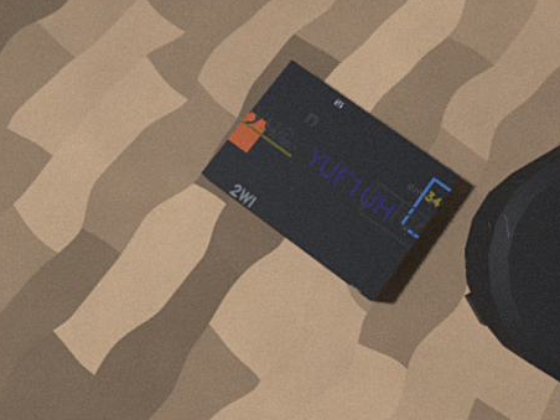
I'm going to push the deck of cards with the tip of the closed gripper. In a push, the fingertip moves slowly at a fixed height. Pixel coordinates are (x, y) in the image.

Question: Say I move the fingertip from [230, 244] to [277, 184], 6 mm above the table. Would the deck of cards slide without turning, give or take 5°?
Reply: No
